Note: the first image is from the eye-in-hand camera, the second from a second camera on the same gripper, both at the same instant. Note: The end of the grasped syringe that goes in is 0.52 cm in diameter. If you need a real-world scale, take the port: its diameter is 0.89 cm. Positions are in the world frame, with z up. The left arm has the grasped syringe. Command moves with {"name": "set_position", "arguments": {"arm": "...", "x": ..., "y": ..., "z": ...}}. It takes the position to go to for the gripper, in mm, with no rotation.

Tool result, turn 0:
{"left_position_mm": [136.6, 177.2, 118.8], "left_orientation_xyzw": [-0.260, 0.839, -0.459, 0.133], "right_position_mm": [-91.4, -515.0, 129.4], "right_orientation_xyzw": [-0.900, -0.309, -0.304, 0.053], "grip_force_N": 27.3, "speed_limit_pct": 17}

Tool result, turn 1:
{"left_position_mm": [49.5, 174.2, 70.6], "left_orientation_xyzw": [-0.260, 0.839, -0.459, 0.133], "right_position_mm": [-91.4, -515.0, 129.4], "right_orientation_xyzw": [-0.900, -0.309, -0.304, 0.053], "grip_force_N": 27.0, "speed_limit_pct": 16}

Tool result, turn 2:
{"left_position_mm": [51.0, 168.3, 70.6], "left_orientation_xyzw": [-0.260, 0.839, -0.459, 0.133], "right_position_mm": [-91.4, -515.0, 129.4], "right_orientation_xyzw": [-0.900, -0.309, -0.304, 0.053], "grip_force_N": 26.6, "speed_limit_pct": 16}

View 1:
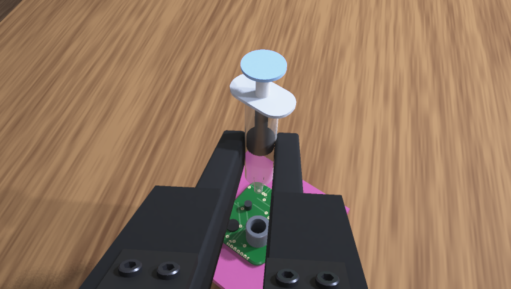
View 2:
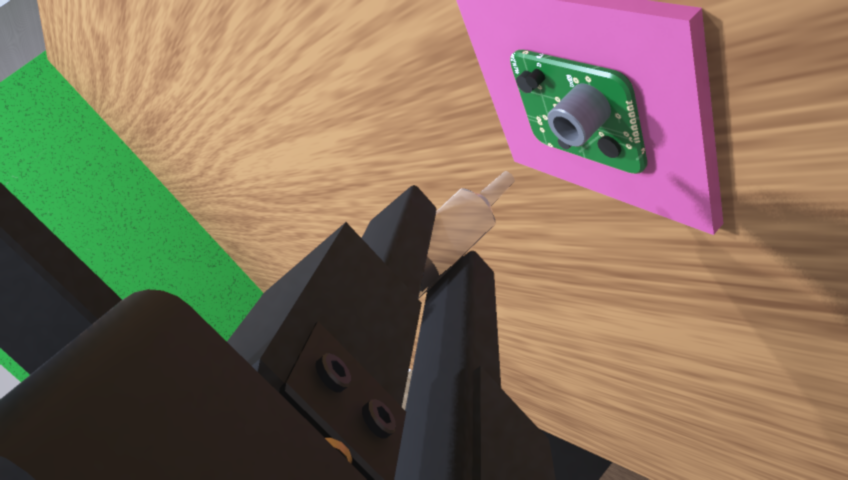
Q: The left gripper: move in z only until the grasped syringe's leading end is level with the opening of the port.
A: {"name": "set_position", "arguments": {"arm": "left", "x": 51.0, "y": 168.3, "z": 52.9}}

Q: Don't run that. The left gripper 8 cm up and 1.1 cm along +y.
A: {"name": "set_position", "arguments": {"arm": "left", "x": 51.0, "y": 179.3, "z": 150.6}}
